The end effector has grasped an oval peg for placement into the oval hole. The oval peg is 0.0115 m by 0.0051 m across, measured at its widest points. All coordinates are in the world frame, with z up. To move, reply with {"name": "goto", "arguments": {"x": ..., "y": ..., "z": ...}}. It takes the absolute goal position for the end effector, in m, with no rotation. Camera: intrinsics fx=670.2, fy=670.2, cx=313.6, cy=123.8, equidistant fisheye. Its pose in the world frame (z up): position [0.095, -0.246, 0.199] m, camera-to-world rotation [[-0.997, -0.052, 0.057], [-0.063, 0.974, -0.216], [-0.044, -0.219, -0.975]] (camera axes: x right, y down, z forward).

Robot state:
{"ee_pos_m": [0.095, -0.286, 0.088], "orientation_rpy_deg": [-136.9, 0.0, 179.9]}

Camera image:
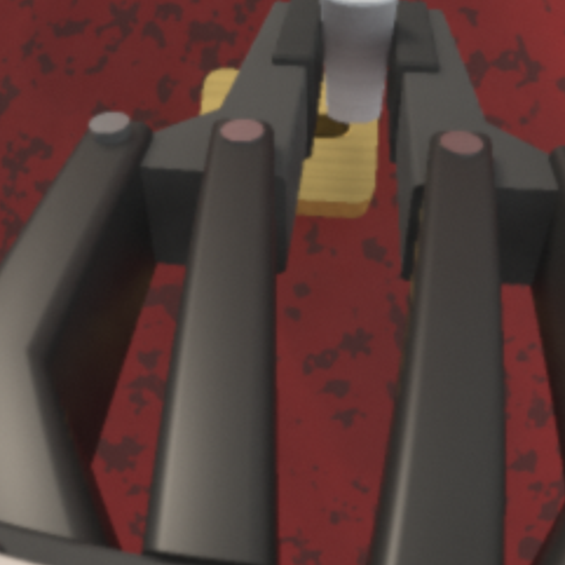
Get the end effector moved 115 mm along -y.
{"name": "goto", "arguments": {"x": 0.095, "y": -0.401, "z": 0.088}}
